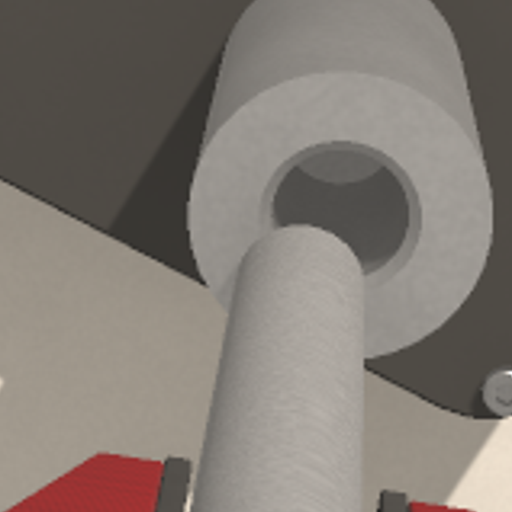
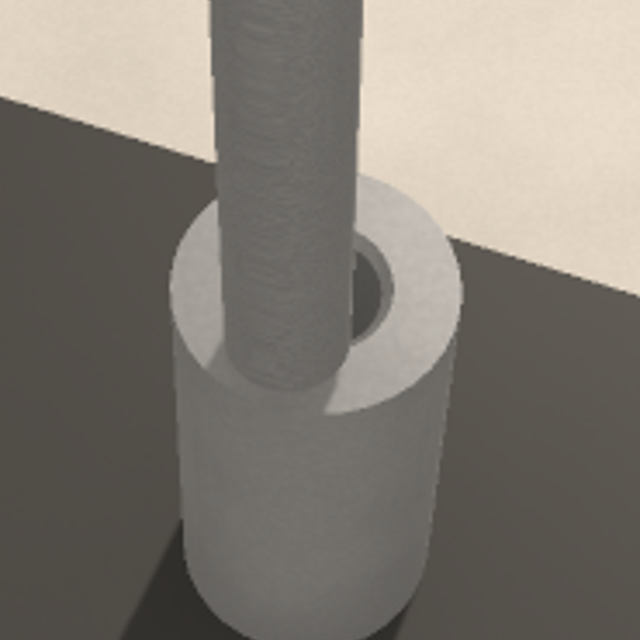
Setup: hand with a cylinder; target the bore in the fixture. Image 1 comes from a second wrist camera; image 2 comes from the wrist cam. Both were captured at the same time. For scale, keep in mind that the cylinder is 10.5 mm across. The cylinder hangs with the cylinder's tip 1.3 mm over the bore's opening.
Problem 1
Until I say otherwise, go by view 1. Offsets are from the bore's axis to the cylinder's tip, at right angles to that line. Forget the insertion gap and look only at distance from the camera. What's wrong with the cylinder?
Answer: Too far from the camera.
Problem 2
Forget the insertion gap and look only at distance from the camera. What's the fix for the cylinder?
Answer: Move it toward the camera.
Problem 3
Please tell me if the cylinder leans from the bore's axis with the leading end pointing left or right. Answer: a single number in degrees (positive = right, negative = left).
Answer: 1
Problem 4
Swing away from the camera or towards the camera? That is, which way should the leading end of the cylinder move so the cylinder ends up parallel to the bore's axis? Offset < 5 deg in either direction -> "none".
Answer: none
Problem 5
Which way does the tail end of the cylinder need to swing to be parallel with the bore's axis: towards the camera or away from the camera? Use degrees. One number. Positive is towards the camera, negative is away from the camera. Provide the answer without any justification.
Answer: -1
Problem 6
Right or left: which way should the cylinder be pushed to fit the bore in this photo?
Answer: It should be pushed to the right.
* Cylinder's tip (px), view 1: (299, 287)
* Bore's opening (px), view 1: (340, 219)
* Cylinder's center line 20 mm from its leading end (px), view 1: (290, 372)
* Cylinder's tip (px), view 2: (287, 337)
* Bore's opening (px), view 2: (315, 286)
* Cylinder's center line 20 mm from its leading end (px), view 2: (286, 197)
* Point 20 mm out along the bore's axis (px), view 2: (321, 147)
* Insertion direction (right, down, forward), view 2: [0.00, 0.58, 0.81]
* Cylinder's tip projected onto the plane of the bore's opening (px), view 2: (287, 345)
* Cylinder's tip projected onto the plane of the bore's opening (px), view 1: (300, 281)
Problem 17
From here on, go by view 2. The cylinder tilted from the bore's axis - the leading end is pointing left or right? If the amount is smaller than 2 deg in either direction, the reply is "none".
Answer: none
